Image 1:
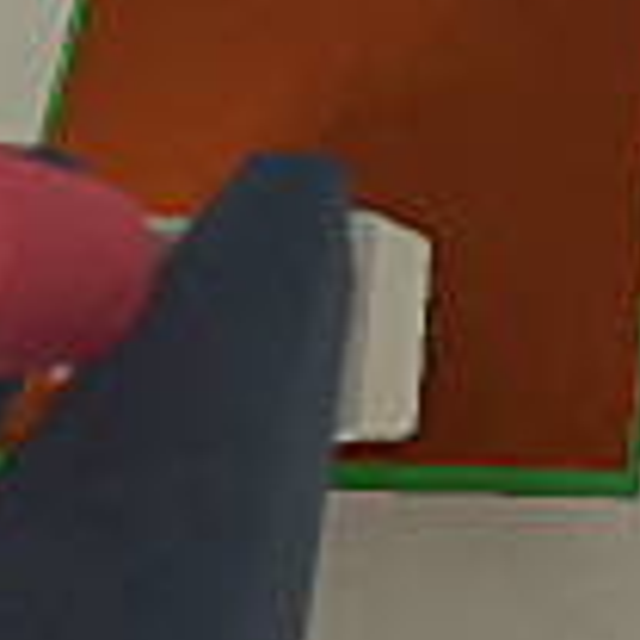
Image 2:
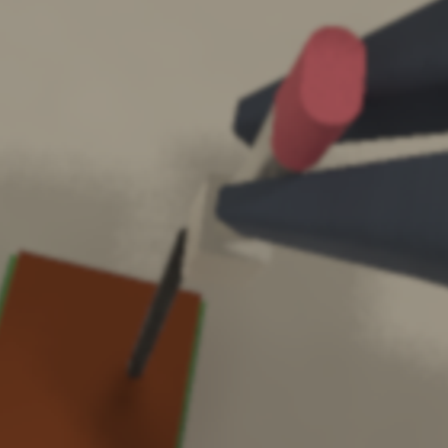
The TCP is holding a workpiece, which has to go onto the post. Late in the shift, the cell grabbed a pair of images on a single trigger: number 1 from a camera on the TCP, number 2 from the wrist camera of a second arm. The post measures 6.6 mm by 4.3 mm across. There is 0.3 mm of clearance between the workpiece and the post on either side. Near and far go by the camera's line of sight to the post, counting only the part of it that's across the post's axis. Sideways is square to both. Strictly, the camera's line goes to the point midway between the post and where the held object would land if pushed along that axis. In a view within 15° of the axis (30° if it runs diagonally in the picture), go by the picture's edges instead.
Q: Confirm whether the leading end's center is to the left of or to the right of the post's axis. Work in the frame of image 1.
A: Left

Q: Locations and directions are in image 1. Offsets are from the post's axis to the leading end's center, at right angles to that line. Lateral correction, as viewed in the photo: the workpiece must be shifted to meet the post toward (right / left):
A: Right

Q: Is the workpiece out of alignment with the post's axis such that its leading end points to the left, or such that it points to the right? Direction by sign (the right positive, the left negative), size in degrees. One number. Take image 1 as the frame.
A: +13

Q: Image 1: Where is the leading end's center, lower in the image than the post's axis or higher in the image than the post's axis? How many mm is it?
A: 6.0 mm lower

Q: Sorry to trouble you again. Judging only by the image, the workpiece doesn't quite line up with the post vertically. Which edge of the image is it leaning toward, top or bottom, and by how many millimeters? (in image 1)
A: Bottom, 6.0 mm

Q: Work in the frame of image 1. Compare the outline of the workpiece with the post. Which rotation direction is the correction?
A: Clockwise

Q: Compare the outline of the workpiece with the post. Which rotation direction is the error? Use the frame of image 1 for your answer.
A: Counterclockwise
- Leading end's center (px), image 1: (314, 338)
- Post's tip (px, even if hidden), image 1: (369, 255)
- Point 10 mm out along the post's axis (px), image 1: (365, 241)
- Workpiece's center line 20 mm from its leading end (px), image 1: (223, 321)
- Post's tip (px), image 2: (187, 238)
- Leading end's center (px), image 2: (218, 247)
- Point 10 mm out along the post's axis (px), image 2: (199, 210)
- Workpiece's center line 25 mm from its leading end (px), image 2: (251, 198)
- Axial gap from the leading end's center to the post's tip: 3.4 mm
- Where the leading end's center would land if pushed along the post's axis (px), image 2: (214, 256)
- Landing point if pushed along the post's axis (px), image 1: (316, 341)
